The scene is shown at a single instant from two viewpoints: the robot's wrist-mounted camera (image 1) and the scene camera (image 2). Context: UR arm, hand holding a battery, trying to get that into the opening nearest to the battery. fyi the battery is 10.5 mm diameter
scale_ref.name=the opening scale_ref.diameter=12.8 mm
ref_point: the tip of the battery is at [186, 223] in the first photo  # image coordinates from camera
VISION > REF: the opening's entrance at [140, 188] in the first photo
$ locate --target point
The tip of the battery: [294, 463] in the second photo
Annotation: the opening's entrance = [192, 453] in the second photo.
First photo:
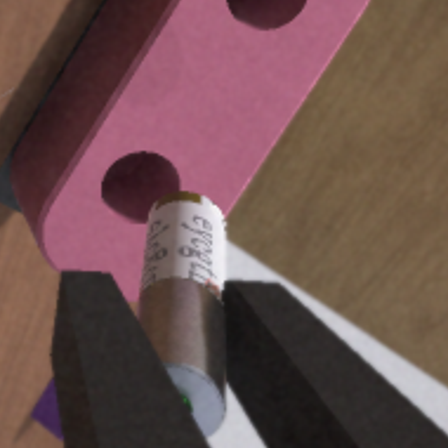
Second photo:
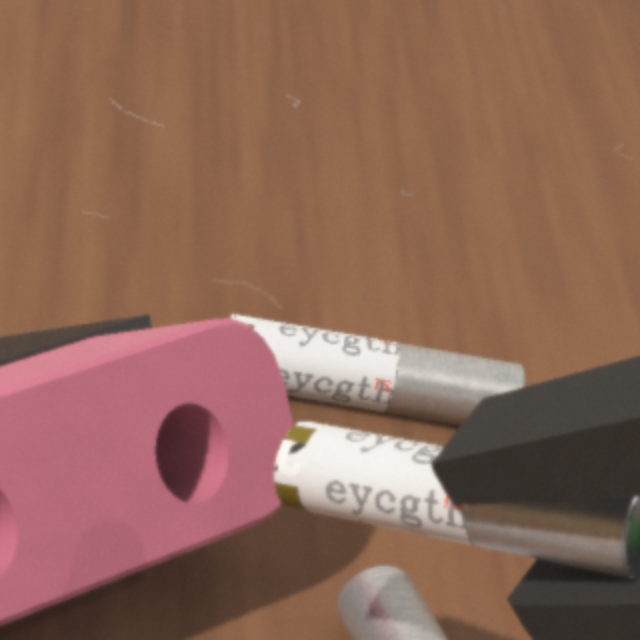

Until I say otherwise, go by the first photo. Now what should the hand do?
Tilt the battery's tail end 20° right and 2° up in the image, pivoting on its tip. Shift the battery 4 mm down in the image. Then guide it straight in.

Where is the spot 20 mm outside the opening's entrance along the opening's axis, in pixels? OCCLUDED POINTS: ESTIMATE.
[181, 247]

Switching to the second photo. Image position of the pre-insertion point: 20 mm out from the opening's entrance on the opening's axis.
[308, 442]

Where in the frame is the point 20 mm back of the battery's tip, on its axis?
[446, 493]

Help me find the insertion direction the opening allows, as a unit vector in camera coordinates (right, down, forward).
[-0.58, 0.04, 0.81]

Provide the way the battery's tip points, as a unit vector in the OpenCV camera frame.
[-0.76, -0.19, 0.62]

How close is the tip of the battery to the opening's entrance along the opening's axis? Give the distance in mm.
21 mm

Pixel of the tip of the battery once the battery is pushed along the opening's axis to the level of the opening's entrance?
[175, 473]

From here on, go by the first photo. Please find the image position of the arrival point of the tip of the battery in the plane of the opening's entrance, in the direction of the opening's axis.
[143, 164]

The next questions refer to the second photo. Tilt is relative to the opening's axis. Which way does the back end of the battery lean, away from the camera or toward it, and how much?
Away from the camera, 14 degrees.

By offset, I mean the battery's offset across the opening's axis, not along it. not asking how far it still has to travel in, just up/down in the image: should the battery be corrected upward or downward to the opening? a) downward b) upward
b

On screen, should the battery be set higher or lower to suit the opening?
higher
